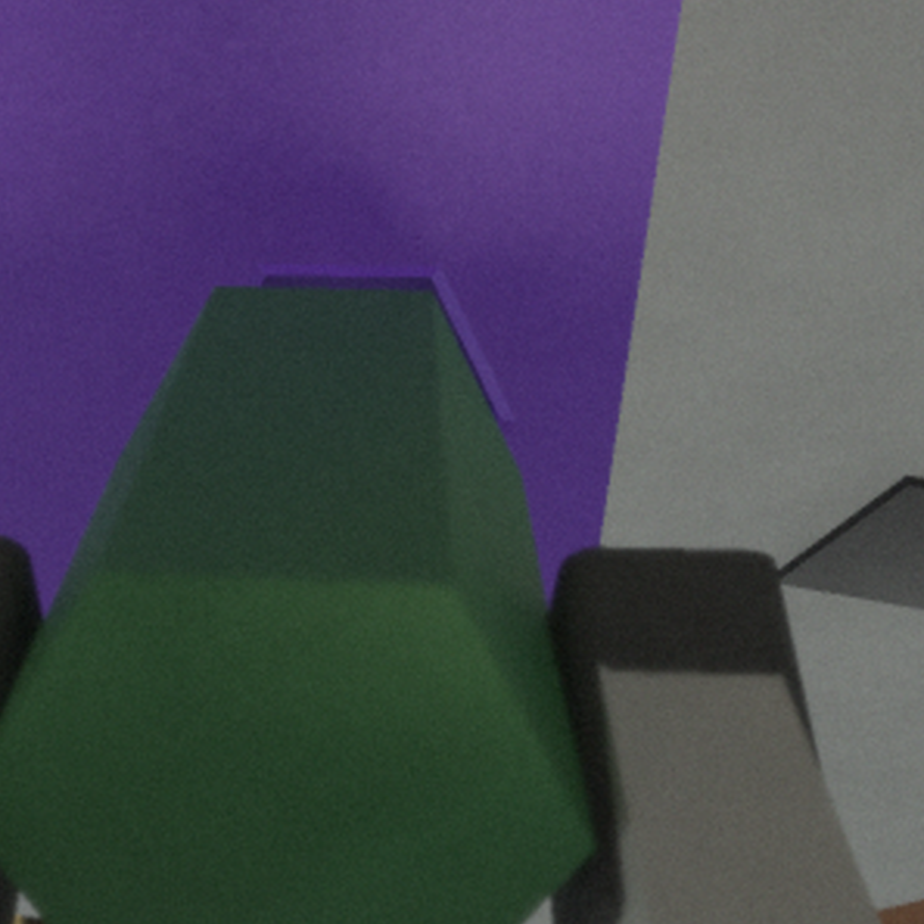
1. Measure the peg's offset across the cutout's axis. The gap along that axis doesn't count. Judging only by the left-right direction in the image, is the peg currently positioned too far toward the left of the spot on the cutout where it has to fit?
Yes
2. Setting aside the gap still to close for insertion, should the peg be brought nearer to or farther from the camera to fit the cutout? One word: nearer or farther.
farther
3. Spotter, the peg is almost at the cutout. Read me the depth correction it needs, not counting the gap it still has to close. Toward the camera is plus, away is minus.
-6.3 mm
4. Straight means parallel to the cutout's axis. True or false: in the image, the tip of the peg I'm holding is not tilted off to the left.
True
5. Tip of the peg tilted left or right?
Right
